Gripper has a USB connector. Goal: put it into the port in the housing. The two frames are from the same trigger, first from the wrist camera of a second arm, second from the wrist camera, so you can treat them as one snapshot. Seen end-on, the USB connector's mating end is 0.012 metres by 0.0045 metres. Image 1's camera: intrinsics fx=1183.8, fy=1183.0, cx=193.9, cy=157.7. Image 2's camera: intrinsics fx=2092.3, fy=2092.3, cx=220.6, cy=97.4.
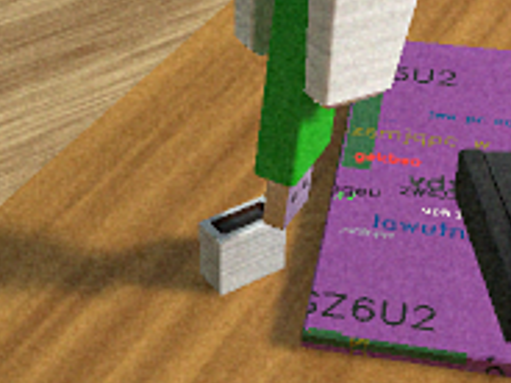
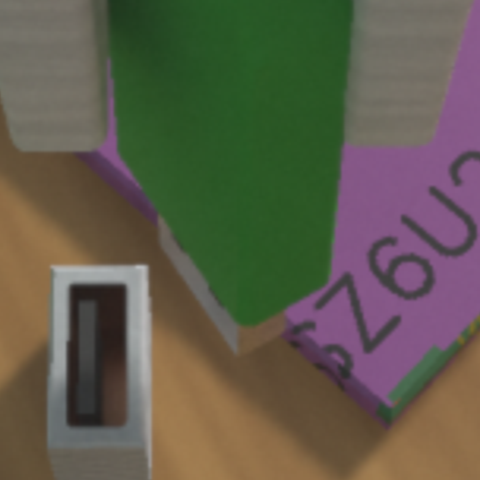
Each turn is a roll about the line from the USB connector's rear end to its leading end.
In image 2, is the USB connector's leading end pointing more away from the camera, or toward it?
away
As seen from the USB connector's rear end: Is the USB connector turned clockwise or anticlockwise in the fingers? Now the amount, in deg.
31 degrees anticlockwise
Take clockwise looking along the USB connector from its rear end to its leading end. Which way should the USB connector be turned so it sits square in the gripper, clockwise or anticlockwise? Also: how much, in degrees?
31 degrees clockwise
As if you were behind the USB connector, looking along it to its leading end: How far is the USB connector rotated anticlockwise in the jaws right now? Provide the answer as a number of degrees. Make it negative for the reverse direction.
+31
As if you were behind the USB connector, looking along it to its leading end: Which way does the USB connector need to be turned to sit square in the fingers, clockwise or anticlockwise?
clockwise
